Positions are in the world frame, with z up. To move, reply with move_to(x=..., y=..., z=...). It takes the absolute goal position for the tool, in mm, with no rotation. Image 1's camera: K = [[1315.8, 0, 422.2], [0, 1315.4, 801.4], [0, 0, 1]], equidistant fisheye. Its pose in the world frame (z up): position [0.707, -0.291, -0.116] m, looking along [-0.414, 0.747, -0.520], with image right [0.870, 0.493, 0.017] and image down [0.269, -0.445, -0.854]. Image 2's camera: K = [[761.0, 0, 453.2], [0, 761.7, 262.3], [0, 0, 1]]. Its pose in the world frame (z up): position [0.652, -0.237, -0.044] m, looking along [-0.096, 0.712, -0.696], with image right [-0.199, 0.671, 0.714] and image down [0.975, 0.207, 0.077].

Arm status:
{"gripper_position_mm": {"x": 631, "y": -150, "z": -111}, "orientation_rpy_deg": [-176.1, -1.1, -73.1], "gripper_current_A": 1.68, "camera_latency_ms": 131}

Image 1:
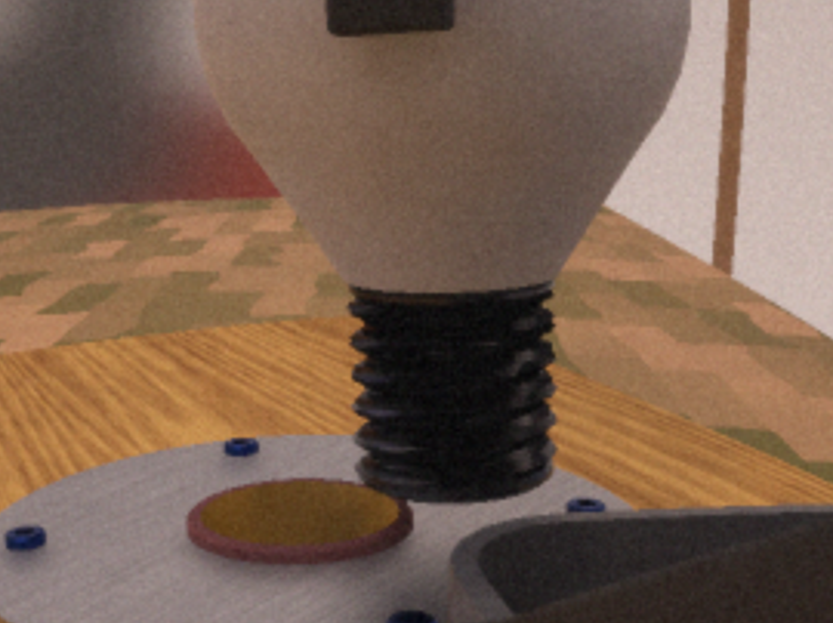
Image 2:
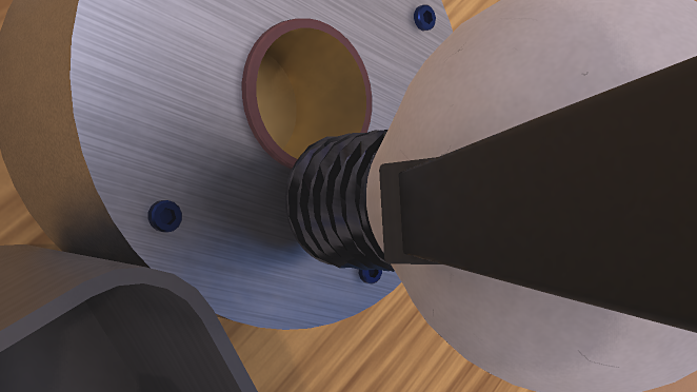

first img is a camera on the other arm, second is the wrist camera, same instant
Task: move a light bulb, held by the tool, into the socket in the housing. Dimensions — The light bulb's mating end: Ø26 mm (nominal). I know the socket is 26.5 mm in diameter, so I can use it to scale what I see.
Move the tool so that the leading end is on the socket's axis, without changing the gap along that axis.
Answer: move_to(x=611, y=-156, z=-111)
